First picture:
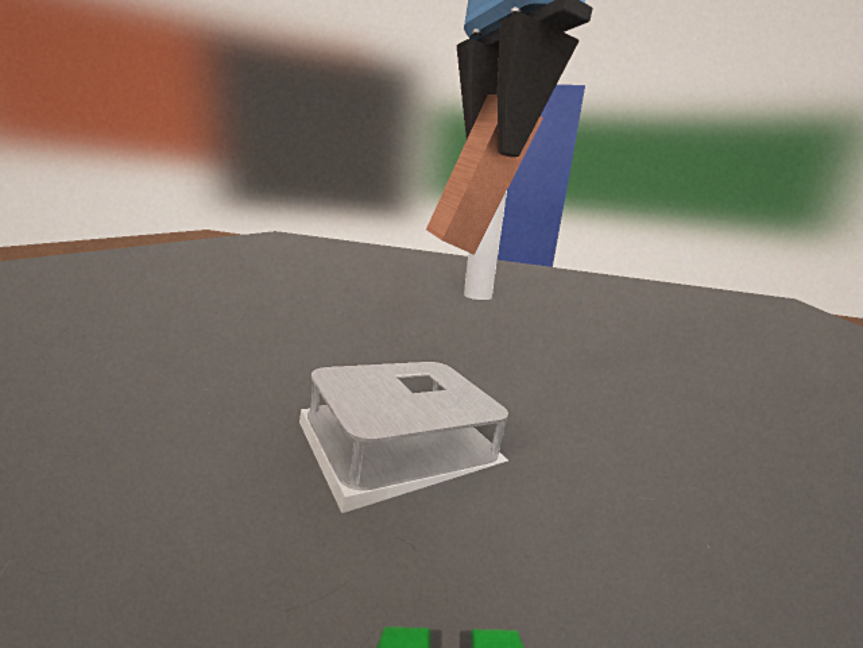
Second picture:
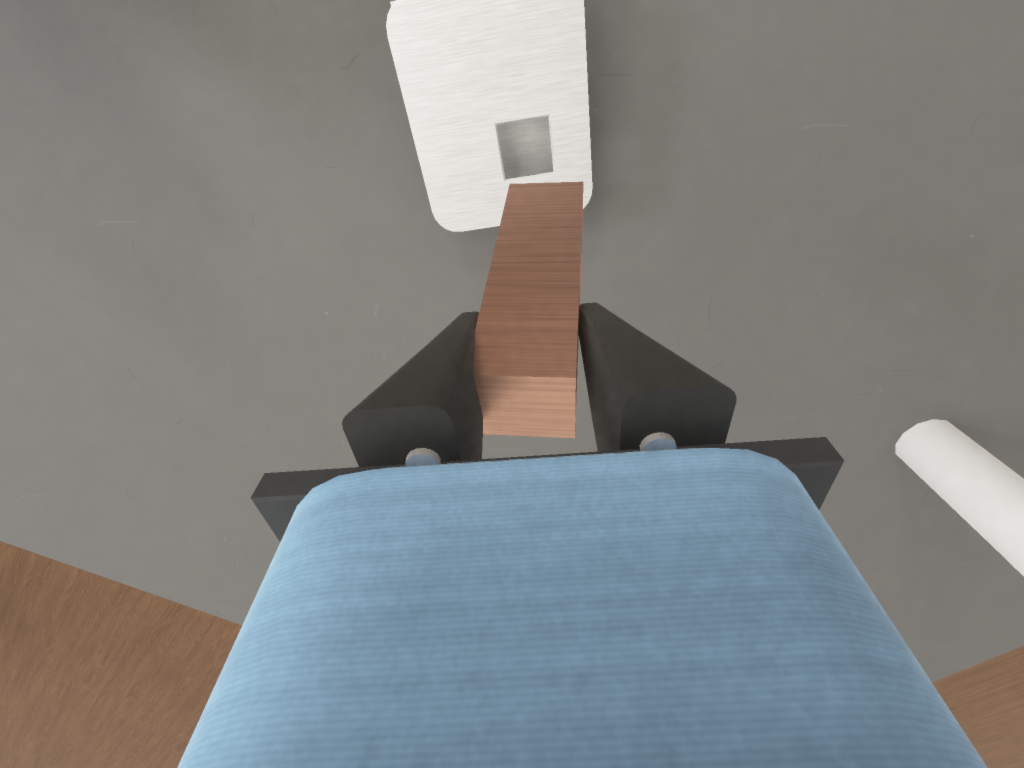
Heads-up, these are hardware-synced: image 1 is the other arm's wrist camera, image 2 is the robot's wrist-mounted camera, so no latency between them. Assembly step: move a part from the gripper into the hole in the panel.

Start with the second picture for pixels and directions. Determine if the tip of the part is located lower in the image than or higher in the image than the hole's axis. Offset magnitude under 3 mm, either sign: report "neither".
lower
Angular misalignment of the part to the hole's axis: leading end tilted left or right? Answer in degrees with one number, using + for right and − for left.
7
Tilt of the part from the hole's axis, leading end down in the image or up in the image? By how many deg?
15 degrees up
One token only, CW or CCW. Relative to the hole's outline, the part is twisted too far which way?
CW
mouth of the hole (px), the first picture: (421, 382)
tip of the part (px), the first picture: (449, 242)
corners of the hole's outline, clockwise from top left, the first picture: (395, 375), (428, 373), (447, 389), (413, 392)
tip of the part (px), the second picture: (547, 216)
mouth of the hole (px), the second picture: (526, 149)
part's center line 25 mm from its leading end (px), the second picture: (541, 262)
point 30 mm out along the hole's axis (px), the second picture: (528, 163)
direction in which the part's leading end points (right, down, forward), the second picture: [0.11, -0.78, 0.62]
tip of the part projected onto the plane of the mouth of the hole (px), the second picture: (535, 160)
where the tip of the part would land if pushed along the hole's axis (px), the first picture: (425, 378)
